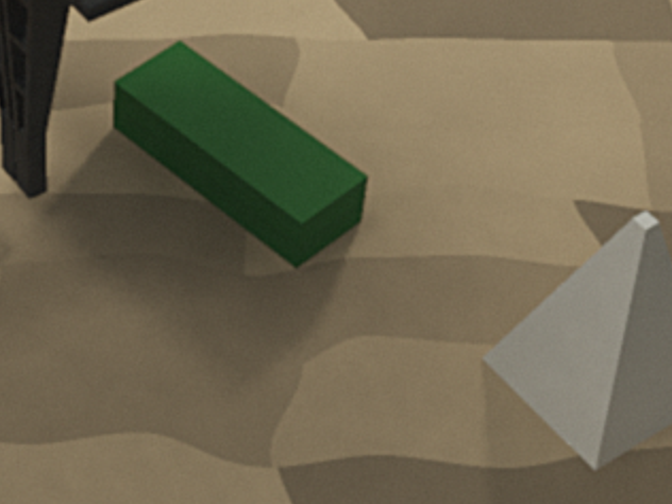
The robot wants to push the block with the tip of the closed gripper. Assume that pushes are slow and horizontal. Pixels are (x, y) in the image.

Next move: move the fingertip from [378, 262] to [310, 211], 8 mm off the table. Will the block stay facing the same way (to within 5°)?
Yes.
